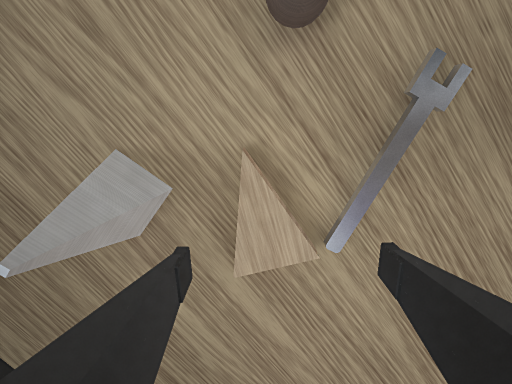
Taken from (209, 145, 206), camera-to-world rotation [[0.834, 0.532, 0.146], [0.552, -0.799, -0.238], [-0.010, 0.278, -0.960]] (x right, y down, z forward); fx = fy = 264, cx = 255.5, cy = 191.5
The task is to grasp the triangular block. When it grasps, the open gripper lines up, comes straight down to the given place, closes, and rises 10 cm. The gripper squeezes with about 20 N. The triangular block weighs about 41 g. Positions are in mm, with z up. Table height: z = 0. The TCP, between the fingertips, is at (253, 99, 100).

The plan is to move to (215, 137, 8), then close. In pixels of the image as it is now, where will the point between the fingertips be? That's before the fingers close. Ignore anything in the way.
(260, 130)

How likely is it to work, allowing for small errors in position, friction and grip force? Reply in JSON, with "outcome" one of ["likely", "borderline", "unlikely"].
{"outcome": "unlikely"}

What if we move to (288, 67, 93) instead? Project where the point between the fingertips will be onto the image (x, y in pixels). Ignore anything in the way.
(301, 331)

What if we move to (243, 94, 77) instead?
(258, 235)

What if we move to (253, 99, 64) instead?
(278, 227)

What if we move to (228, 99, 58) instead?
(243, 202)
